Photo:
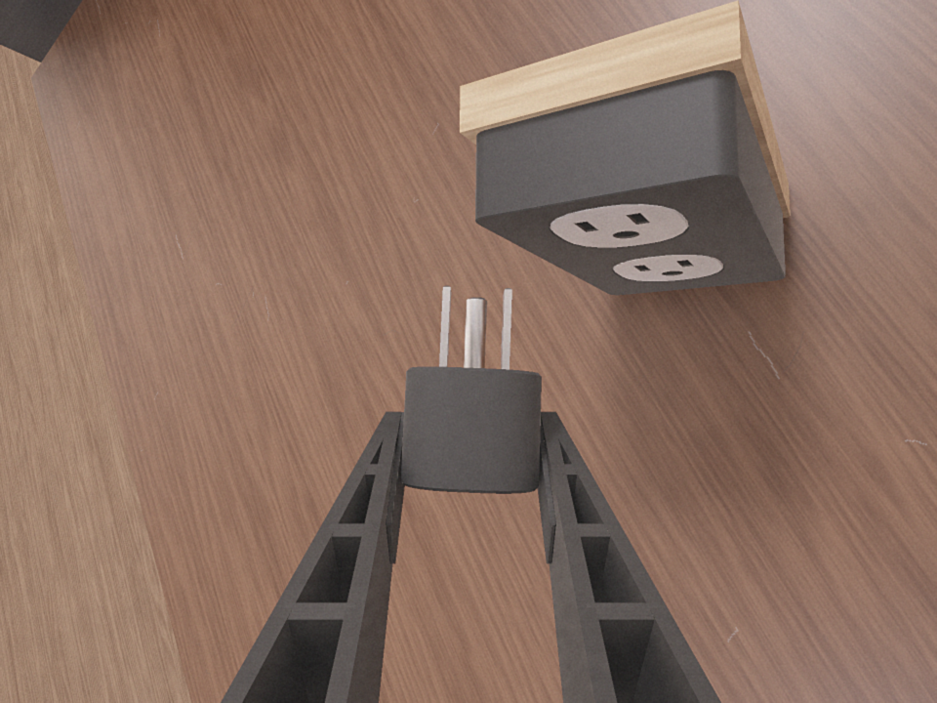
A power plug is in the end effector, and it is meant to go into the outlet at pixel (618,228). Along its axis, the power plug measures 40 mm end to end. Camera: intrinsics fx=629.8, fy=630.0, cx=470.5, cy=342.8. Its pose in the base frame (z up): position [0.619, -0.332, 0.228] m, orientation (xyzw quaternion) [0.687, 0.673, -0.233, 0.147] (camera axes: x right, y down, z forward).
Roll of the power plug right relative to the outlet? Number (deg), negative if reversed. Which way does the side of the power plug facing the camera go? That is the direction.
31.2
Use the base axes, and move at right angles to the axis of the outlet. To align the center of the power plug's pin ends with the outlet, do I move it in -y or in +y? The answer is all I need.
+y
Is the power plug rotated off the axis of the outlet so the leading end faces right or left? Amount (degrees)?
1.7° right
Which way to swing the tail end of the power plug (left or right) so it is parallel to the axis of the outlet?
right
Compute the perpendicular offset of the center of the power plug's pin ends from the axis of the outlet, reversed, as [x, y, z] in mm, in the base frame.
[0.0, 22.2, -30.0]
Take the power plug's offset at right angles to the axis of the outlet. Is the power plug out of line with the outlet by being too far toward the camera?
Yes
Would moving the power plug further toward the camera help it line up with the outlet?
No
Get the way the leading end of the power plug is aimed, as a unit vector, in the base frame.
[-1.00, 0.03, 0.00]
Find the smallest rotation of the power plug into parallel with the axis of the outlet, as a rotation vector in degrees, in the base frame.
[0, 0, 2]
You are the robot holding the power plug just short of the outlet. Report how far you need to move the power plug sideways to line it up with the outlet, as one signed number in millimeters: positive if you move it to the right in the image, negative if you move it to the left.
+32.4 mm
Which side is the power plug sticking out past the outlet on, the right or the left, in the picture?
left
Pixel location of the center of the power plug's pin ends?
(477, 293)
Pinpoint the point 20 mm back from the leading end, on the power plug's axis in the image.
(473, 385)
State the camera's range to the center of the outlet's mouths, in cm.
16.1 cm
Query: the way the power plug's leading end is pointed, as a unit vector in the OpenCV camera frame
[0.04, -0.99, 0.11]
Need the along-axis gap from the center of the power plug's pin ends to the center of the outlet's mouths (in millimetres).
19.6
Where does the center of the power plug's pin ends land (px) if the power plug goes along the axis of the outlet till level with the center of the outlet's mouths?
(478, 207)
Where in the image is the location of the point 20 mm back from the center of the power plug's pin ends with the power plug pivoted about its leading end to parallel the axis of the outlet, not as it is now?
(476, 385)
